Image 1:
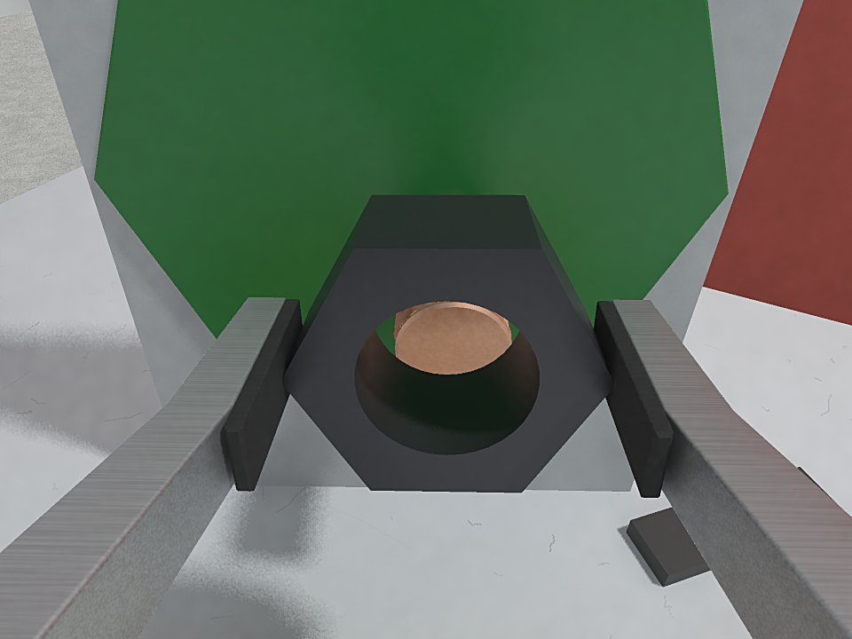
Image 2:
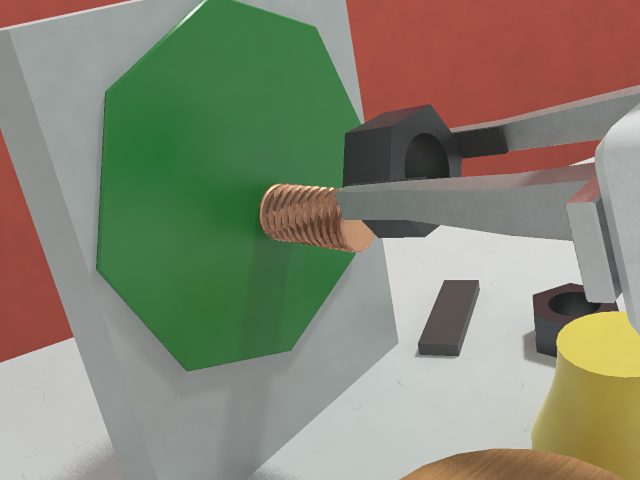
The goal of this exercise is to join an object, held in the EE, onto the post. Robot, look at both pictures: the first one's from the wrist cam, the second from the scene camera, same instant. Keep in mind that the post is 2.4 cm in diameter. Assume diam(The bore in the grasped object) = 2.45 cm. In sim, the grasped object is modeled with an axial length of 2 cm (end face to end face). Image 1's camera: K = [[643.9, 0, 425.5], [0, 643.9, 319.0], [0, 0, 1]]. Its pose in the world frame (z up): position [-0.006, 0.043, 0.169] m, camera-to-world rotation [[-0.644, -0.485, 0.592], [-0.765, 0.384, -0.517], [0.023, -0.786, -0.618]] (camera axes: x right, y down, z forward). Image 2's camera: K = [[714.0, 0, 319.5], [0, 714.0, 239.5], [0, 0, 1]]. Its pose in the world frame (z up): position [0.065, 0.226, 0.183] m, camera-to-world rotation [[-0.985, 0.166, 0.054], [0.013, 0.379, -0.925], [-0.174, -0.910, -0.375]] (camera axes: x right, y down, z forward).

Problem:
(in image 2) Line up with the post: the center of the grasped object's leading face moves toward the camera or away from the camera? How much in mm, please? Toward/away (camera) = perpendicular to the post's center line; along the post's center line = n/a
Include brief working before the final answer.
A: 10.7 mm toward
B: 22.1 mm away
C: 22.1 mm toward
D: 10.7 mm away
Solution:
Image 2: leading end at (380, 175), post at (362, 222)
Image 1: leading end at (447, 310), post at (453, 351)
Let g be the gap along the axis, d the offset away from image 2's camera, and s the offset downward in image 2
s ≈ -17.6 mm
In image 2 it looks 4.2 mm out along the axis: 0.8 g + 0.6 d + 0.02 s = 4.2
In image 1 it looks -0.7 mm across the axis (right is positive): 0.87 d - 0.49 s = -0.7
Solving: g = 13.7 mm, d = -10.7 mm
Answer: D

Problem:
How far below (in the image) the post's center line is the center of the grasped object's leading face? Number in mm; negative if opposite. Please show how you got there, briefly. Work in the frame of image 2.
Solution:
Leading end at (380, 175), post at (362, 222)
Gap along the axis ≈ 13.7 mm
Pushed straight on, it lands at (349, 172)
Its miss has a component of 47.8 px up in the image
Scale that way ≈ 2.72 px/mm
Offset = 47.8 / 2.72 = 17.6 mm
Answer: -17.6

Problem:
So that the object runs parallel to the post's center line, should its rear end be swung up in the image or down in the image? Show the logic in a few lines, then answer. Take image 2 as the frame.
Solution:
Leading end at (380, 175)
20 mm back along its center line: (426, 170)
If it were straight, that would be at (429, 178)
The difference has a component of 7.9 px up in the image
At about 3.04 px/mm, that's 7.9 / 3.04 = 2.6 mm
Its rear end leans asin(2.6 / 20) = 7° that way, so its leading end points down in the image
Answer: down

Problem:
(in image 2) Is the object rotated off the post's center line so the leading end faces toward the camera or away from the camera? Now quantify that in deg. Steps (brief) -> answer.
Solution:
If it were straight, the object would be seen about 55° from end-on
It's seen about 50° from end-on
Its rear end leans 55 - 50 = 5° toward the camera, so its leading end points away from the camera
Answer: 5° away
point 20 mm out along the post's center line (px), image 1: (457, 427)
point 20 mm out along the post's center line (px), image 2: (406, 227)
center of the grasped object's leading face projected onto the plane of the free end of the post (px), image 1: (445, 263)

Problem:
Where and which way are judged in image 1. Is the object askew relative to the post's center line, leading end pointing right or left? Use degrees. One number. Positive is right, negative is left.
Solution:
1
